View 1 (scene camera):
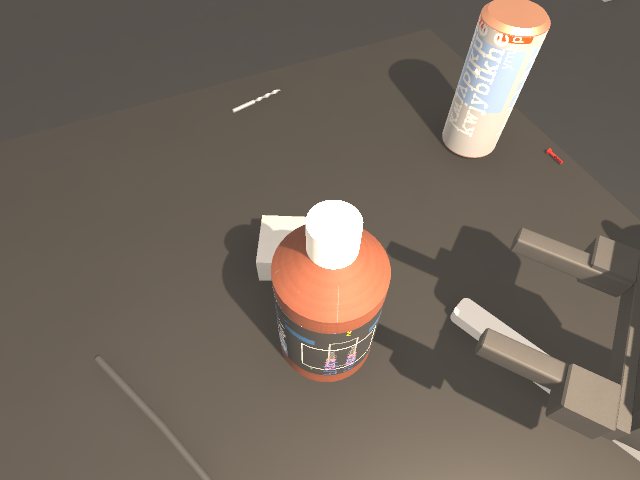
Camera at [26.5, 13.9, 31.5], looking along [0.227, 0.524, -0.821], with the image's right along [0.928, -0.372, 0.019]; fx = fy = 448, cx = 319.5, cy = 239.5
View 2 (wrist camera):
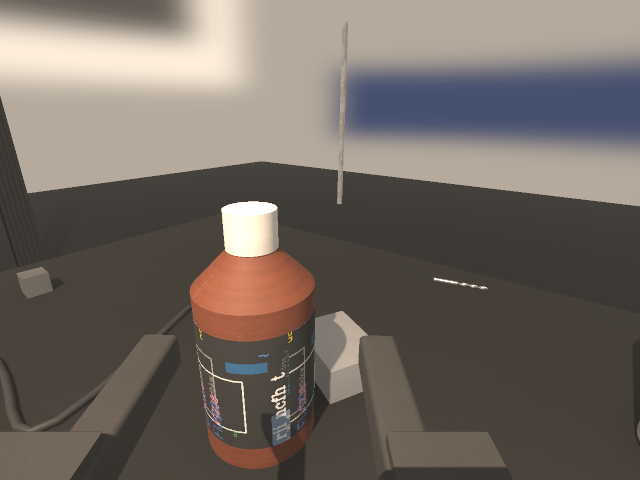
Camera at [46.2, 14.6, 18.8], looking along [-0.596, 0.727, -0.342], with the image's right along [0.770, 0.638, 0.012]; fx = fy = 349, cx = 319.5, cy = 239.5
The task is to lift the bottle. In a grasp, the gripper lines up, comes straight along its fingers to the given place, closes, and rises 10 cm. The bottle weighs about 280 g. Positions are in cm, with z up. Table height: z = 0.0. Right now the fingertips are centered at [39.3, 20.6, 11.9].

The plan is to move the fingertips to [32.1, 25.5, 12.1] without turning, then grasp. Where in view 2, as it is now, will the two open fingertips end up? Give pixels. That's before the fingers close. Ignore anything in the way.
[193, 245] and [297, 246]

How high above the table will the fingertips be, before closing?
12.1 cm

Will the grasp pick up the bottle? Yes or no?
Yes

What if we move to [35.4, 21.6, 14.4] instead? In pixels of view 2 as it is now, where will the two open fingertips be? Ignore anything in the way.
[141, 237] and [290, 238]

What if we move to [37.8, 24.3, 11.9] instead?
[243, 290] and [377, 291]

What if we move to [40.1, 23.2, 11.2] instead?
[261, 338] and [415, 339]

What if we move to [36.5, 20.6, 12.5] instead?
[135, 300] and [291, 301]

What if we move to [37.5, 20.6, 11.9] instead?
[152, 327] and [315, 328]

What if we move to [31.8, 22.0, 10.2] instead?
[130, 300] and [244, 300]

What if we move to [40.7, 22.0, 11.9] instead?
[244, 345] and [419, 346]

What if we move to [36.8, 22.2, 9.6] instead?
[191, 352] and [326, 352]
